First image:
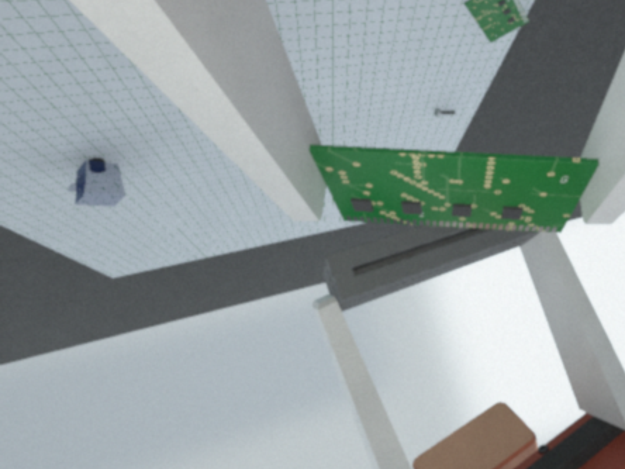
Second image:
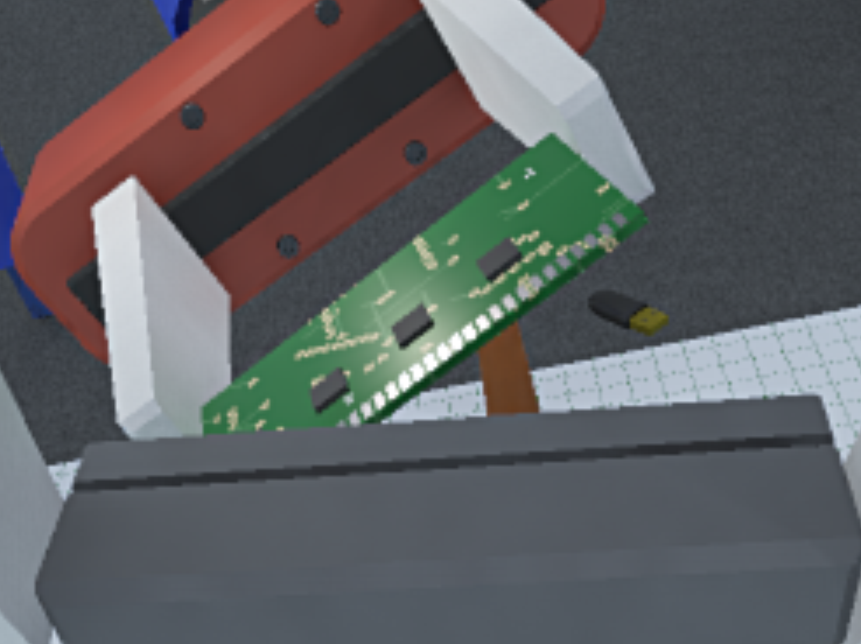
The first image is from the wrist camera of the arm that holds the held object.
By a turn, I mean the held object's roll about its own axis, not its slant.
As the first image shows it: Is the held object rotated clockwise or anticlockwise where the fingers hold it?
Clockwise
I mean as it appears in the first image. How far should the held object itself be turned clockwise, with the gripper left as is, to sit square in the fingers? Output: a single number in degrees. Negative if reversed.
-3
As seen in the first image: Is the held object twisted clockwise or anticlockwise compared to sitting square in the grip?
Clockwise
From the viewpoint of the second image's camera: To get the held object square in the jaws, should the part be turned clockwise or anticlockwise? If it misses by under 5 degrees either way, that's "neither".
neither
